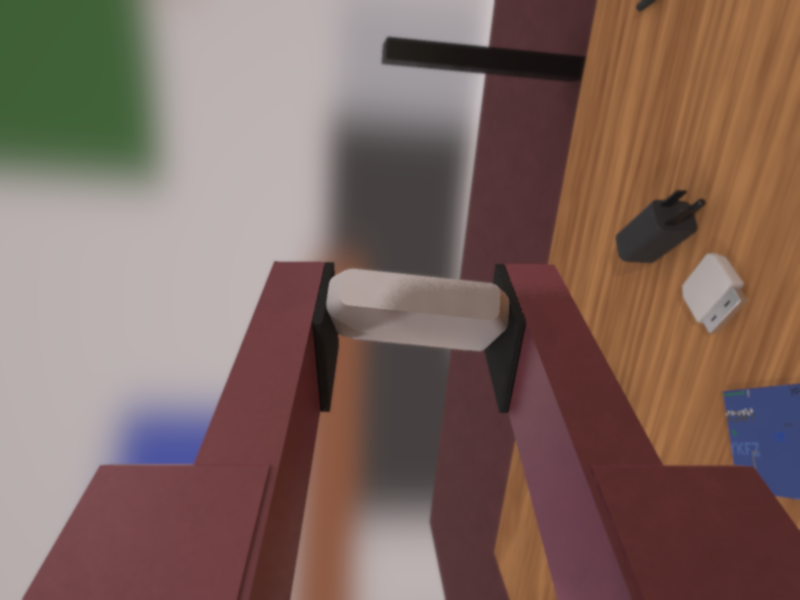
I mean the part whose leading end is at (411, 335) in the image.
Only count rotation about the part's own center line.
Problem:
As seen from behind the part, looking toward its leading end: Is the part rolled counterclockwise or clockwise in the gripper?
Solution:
clockwise
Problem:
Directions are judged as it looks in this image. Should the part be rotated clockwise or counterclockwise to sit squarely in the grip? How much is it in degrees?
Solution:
6° counterclockwise
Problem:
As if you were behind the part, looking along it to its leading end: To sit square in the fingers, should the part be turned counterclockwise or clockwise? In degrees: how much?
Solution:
6° counterclockwise
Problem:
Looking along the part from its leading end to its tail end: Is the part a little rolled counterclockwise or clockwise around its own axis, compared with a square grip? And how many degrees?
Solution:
6° counterclockwise
